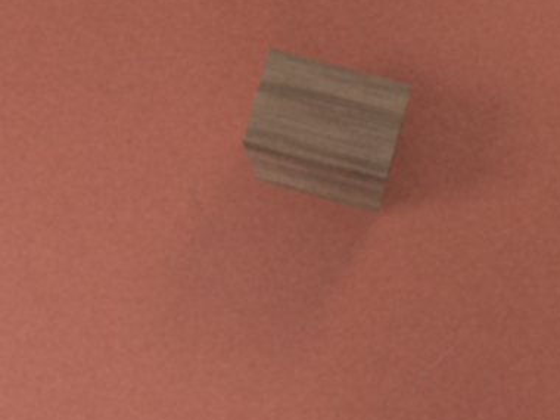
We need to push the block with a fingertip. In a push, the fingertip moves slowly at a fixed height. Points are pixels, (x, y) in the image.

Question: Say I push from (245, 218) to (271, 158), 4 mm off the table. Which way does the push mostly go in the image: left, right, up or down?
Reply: up

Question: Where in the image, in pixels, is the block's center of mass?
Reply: (328, 136)

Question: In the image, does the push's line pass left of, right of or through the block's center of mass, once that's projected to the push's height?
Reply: Left of it

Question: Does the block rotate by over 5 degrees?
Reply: Yes
